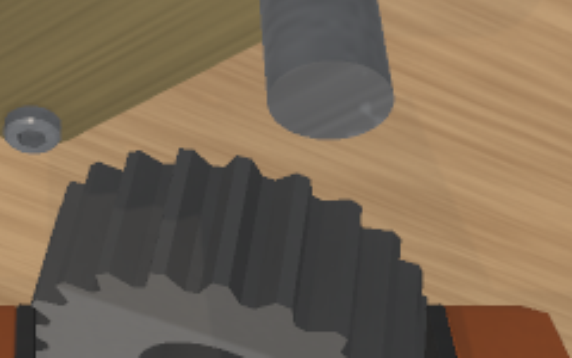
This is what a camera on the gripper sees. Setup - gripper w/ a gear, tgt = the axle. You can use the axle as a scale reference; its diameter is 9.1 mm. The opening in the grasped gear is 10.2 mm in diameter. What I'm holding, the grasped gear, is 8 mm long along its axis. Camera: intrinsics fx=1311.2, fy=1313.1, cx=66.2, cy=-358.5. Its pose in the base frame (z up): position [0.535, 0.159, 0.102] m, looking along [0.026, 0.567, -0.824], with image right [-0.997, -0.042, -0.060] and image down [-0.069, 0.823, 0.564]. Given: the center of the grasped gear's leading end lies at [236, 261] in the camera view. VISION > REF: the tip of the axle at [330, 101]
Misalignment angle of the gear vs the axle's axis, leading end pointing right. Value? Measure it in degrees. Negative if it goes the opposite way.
13
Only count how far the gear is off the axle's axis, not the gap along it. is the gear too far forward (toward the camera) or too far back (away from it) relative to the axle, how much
too far back, 4 mm
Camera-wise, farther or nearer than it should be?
Farther
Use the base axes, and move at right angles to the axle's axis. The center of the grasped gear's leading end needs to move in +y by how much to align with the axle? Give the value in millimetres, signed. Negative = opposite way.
-5
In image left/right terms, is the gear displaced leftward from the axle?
Yes
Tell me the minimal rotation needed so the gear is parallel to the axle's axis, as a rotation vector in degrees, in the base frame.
[4, -12, 0]
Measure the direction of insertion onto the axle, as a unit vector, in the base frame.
[0.00, 0.00, -1.00]
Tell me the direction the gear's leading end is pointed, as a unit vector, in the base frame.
[-0.21, -0.06, -0.98]
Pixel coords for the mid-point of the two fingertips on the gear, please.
[228, 318]
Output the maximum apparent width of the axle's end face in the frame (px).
127 px
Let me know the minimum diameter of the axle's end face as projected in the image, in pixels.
79 px
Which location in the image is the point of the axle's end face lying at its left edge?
[267, 103]
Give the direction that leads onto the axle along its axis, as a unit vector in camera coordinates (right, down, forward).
[0.06, -0.56, 0.82]
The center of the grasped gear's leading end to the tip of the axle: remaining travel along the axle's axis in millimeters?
10 mm
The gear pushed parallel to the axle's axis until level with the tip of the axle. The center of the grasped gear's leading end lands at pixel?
[230, 136]
